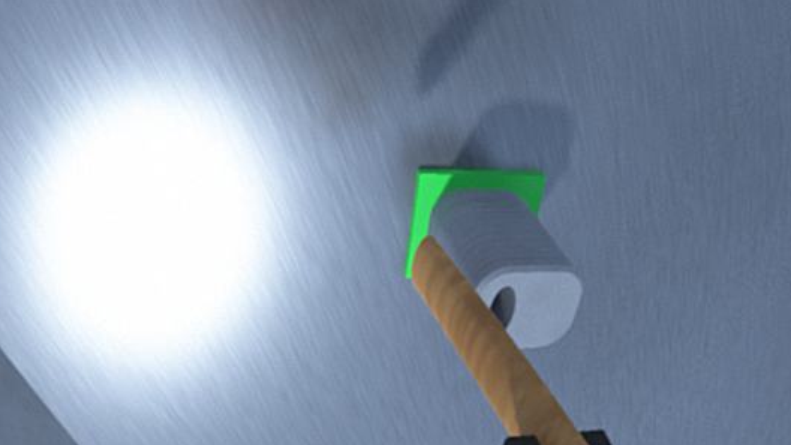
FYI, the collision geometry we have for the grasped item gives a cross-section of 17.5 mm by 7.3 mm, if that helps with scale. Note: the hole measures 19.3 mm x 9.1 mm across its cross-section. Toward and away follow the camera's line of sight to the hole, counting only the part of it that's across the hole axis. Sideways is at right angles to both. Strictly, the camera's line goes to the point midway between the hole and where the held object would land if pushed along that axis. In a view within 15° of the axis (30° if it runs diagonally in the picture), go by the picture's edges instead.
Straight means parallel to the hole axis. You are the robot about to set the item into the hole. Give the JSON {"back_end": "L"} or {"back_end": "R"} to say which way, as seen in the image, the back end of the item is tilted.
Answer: {"back_end": "R"}
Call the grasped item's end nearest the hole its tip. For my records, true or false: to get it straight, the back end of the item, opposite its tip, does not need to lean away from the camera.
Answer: True
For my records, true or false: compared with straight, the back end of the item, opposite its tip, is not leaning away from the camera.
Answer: False
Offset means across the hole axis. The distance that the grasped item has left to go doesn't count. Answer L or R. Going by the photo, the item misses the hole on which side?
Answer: L
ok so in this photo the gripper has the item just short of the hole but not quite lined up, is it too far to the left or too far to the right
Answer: too far to the left
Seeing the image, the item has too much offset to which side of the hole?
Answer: The left
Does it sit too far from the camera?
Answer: No.
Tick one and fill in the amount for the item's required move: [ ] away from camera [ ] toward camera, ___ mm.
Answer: Away from camera, 35 mm
